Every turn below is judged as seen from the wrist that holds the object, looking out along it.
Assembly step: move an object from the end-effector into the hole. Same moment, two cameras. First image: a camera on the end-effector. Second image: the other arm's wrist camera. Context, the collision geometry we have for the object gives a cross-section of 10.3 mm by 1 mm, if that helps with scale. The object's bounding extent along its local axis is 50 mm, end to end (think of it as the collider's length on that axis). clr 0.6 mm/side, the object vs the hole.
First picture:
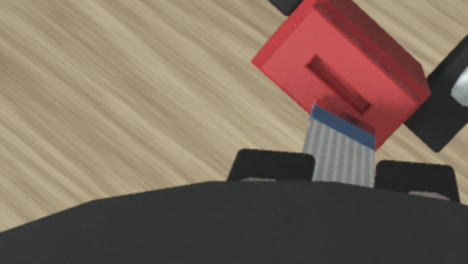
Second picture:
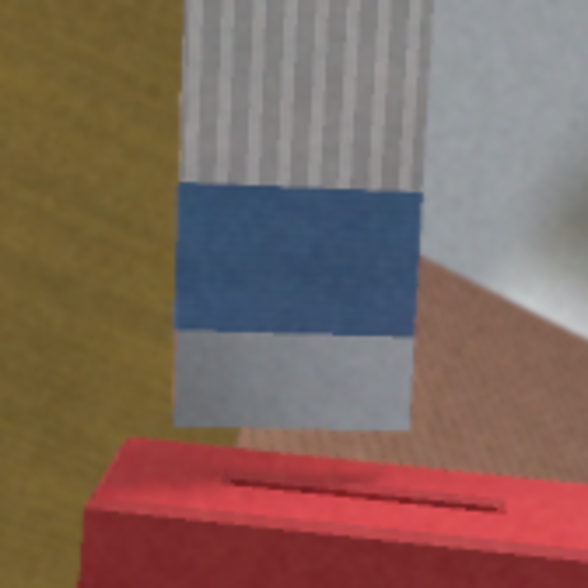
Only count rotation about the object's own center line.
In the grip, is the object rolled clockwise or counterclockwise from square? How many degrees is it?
24° clockwise
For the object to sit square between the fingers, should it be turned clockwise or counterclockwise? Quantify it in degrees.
24° counterclockwise
